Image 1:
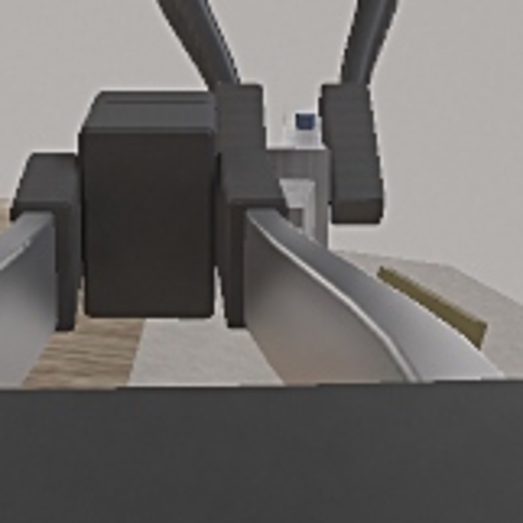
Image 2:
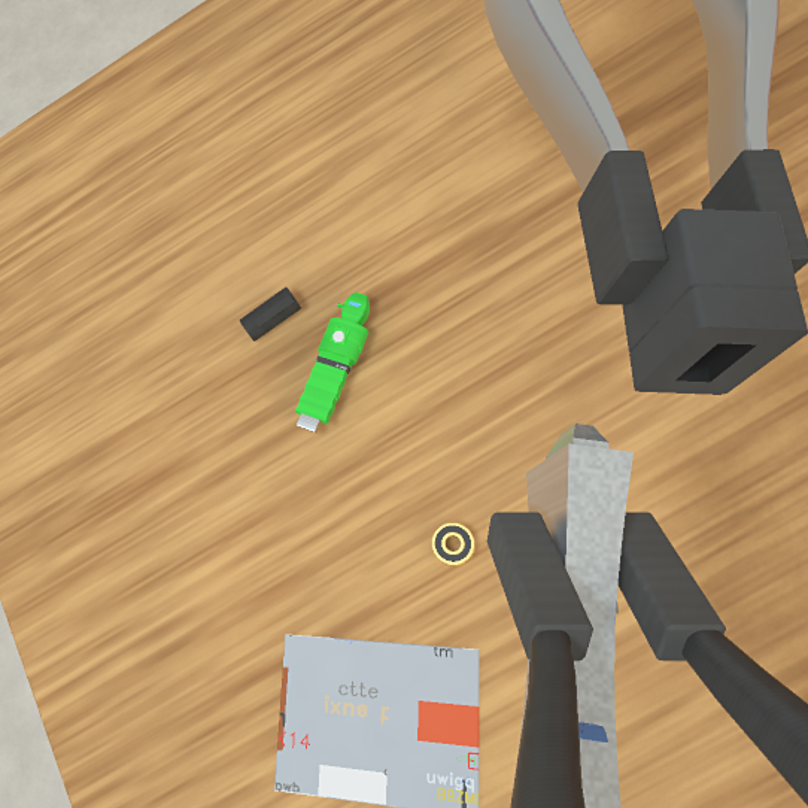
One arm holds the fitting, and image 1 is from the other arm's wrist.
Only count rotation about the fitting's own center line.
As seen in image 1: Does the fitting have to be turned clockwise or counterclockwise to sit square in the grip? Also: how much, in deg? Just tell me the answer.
counterclockwise, 1°
